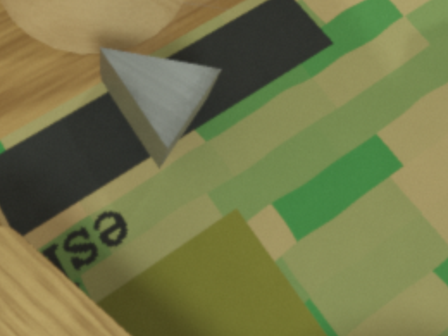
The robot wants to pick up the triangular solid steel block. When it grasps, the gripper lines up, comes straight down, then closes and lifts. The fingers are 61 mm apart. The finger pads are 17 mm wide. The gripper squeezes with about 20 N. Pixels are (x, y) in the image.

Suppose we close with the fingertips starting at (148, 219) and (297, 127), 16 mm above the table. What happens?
The fingers miss it, and close on air.
